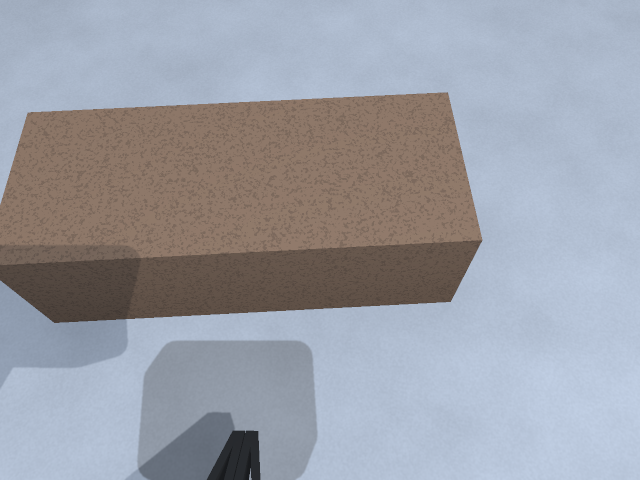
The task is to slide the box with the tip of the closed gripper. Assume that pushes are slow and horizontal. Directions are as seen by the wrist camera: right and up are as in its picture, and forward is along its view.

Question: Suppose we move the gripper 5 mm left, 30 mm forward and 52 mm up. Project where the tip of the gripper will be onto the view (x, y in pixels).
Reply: (244, 216)

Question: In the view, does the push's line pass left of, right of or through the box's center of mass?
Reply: Through it

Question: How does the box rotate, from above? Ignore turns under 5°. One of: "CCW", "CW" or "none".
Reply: none
